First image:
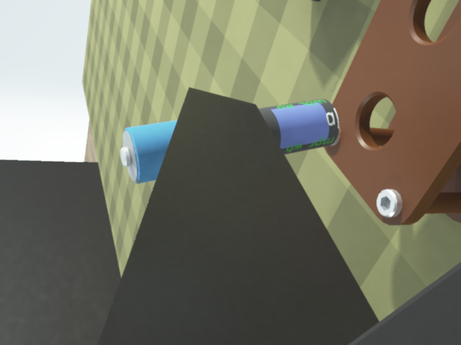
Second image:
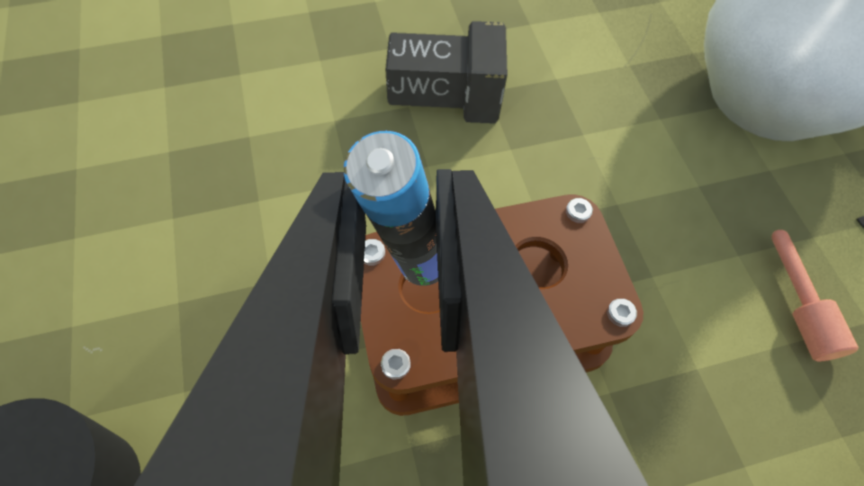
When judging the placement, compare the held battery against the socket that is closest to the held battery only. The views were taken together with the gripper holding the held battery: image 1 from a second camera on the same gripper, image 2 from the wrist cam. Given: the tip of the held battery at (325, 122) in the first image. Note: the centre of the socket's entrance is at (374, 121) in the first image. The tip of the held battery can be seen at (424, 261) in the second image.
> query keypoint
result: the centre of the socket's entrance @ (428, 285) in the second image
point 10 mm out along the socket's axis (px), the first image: (339, 118)
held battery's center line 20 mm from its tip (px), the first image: (245, 136)
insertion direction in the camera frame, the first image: [0.91, 0.02, 0.42]
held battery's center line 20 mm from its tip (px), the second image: (409, 227)
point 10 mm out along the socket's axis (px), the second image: (429, 266)
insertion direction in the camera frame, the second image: [-0.02, 0.47, 0.88]
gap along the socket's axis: 13.6 mm
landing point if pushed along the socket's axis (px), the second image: (424, 288)
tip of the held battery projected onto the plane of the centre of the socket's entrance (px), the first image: (373, 126)

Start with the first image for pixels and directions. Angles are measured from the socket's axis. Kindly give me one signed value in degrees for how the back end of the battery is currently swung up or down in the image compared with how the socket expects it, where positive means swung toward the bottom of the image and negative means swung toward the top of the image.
+12°

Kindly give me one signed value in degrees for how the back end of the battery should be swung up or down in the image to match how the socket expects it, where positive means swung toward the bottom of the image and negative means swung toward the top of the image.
-12°

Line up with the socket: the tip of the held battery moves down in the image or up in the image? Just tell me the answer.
up

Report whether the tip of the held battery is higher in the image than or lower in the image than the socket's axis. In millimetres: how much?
1.2 mm lower
